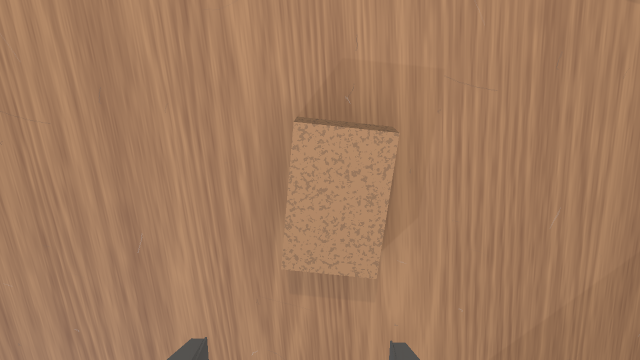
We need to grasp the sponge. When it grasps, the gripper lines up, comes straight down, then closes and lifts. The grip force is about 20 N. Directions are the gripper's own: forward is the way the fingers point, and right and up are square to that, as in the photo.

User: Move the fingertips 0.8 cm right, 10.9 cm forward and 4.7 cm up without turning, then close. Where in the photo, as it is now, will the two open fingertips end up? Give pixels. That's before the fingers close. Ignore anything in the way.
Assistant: [266, 169] and [380, 171]

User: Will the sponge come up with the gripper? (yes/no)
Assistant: no

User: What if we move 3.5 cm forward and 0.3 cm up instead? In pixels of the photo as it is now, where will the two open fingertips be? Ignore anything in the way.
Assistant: [229, 296] and [378, 299]

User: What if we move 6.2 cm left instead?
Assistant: [53, 349] and [231, 353]
